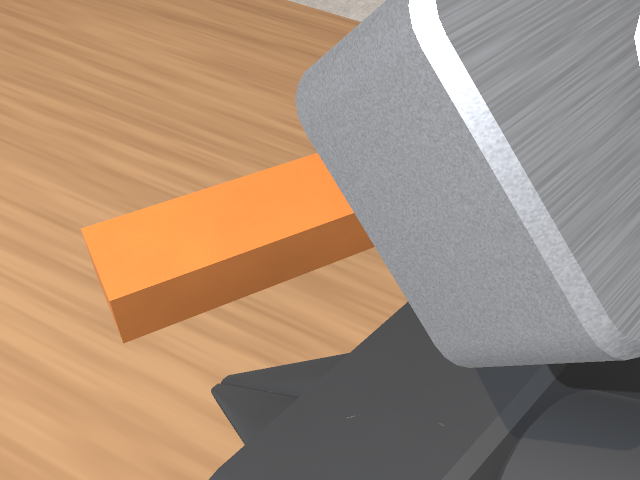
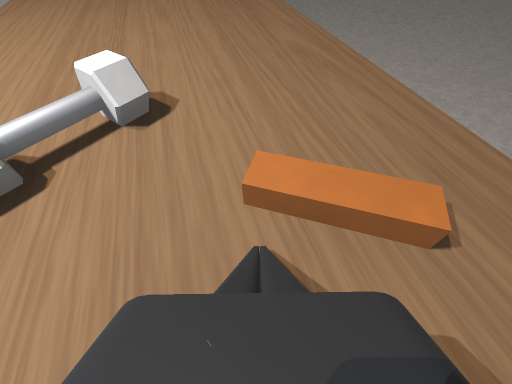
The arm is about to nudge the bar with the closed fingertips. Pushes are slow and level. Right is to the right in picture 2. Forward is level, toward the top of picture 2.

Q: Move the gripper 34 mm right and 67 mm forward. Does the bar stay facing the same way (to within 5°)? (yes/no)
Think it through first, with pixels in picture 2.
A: The push goes from (259, 249) to (297, 178).
In picture 2, it goes mostly up.
The center of mass is at (335, 195). Projected to the push's height, it's at (333, 201).
The push's line passes left of the center of mass.
Pushing up, left of the center of mass, turns it clockwise.
Answer: no
